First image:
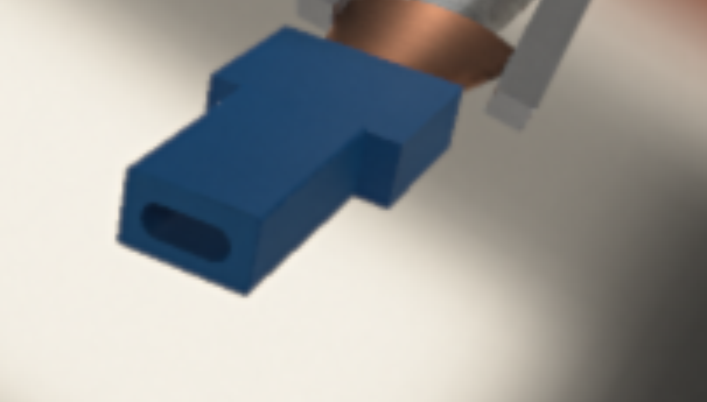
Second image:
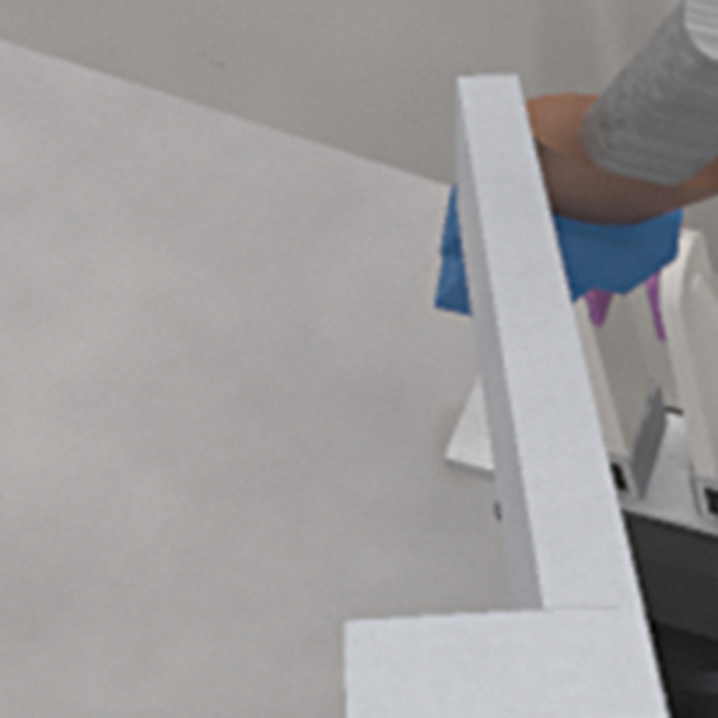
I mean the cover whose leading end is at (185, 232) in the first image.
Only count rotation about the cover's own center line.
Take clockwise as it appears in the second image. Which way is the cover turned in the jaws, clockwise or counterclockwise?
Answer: Clockwise
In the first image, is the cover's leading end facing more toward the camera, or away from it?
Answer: Toward
